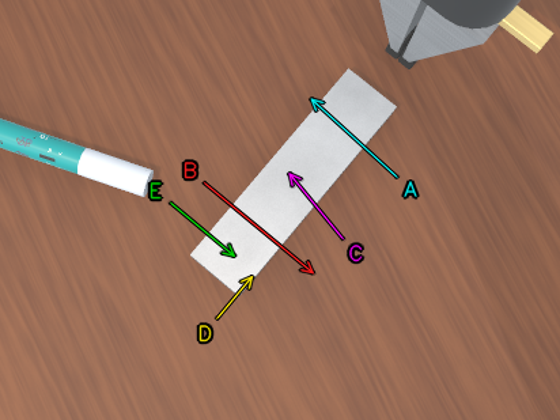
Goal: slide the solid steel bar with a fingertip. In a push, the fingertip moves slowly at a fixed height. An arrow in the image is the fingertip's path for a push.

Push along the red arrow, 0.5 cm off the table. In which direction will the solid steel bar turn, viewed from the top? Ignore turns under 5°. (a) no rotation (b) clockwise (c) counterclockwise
c
